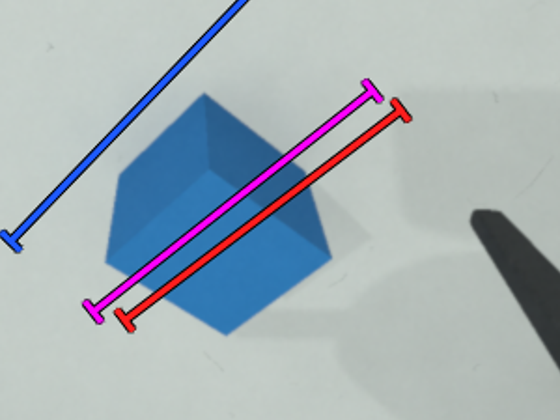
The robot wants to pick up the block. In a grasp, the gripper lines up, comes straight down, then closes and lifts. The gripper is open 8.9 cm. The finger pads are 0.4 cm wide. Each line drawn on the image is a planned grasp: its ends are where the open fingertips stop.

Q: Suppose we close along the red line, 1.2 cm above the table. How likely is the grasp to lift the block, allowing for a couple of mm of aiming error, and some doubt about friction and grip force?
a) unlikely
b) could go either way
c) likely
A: c
